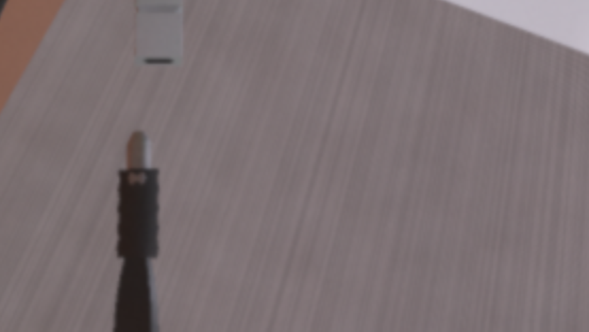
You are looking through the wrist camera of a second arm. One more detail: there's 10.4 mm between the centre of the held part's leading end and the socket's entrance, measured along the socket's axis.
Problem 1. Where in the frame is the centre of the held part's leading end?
(139, 132)
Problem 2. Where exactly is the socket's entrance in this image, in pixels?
(158, 61)
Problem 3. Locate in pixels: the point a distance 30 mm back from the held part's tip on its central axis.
(136, 322)
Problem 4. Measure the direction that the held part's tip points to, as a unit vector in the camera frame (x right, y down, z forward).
[0.00, -0.96, 0.28]
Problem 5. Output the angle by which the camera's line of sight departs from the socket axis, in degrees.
73°
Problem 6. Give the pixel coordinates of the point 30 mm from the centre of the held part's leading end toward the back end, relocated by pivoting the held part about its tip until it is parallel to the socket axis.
(136, 322)
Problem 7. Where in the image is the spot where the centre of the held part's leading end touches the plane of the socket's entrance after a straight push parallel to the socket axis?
(140, 70)
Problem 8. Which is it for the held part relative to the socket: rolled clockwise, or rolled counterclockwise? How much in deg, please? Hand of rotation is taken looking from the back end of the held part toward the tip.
Unclear from this view: probably between 18° clockwise and 22° counterclockwise. I'd look again from closer, or from another side.
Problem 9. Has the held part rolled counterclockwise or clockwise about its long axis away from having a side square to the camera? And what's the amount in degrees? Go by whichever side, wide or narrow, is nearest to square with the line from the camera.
Hard to tell from this view: probably between 23° clockwise and 17° counterclockwise. A closer look or another angle would help.
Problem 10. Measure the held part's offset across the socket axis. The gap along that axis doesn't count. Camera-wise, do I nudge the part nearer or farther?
nearer
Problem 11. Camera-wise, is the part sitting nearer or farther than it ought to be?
farther
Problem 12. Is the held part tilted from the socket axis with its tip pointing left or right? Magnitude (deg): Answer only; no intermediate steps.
0°
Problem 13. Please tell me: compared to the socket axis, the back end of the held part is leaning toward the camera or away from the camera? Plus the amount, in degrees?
0°
